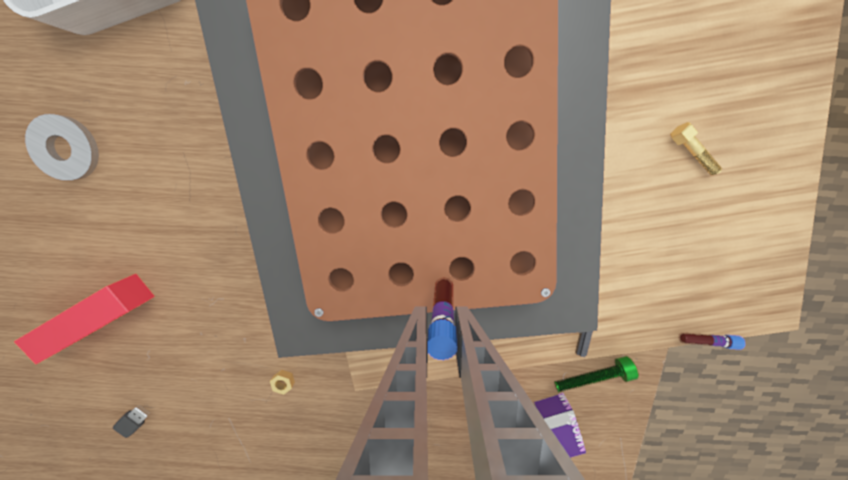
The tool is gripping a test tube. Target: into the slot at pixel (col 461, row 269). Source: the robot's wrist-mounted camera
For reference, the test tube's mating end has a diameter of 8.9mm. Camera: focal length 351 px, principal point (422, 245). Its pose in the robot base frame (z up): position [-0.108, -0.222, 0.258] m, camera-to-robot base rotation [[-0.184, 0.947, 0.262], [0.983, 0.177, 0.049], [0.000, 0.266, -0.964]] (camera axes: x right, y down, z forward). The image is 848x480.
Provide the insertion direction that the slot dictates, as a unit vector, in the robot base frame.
[0.00, 0.00, -1.00]
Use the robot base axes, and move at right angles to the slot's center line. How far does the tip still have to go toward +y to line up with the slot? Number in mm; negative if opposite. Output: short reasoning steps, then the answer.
Move to the right ≈ 10.0 mm, along [-0.41, 0.91, 0.00]
Move away from the viewer ≈ -4.8 mm, along [0.91, 0.41, 0.00]
y: 10.0 × 0.91 + -4.8 × 0.41 = 7.1 mm
=> 7.1
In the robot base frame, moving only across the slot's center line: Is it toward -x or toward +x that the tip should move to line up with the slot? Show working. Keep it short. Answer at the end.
Move to the right ≈ 10.0 mm, along [-0.41, 0.91, 0.00]
Move away from the viewer ≈ -4.8 mm, along [0.91, 0.41, 0.00]
x: 10.0 × -0.41 + -4.8 × 0.91 = -8.5 mm
=> -x
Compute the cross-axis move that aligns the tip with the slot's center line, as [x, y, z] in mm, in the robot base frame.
[-8.5, 7.1, 0.0]
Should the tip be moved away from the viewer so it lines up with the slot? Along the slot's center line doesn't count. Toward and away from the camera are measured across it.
no
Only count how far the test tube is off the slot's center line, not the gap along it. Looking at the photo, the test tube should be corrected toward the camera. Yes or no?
Yes
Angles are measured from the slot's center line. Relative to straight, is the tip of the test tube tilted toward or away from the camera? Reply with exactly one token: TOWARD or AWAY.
TOWARD
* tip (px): (444, 284)
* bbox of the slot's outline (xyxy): [449, 256, 474, 281]
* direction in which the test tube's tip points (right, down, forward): [0.08, -0.39, 0.92]
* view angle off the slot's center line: 20°
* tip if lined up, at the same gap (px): (462, 270)
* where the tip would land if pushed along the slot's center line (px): (443, 282)
